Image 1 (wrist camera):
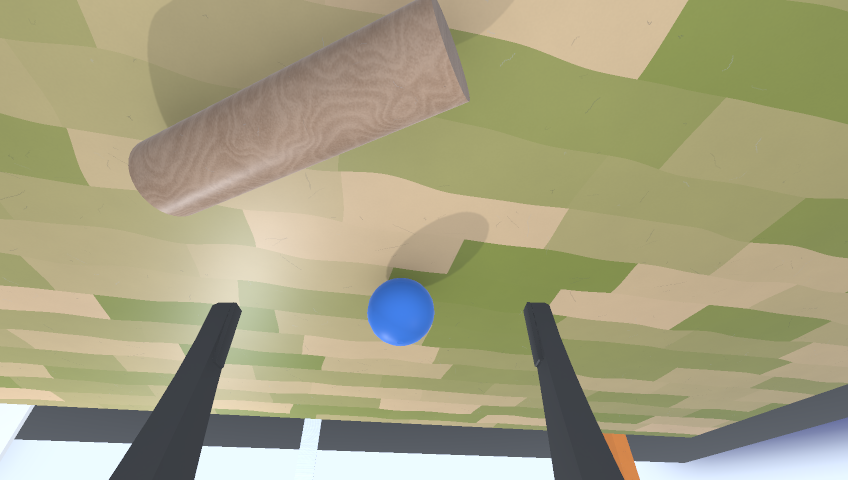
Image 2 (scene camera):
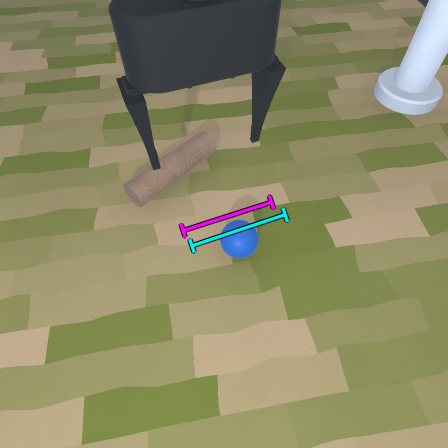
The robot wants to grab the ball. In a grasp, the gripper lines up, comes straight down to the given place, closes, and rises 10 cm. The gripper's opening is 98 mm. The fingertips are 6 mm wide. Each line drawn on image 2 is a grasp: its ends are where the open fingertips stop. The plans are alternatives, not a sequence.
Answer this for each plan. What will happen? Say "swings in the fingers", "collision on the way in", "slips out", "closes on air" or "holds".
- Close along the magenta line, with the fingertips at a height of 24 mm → closes on air
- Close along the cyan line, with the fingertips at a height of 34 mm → slips out
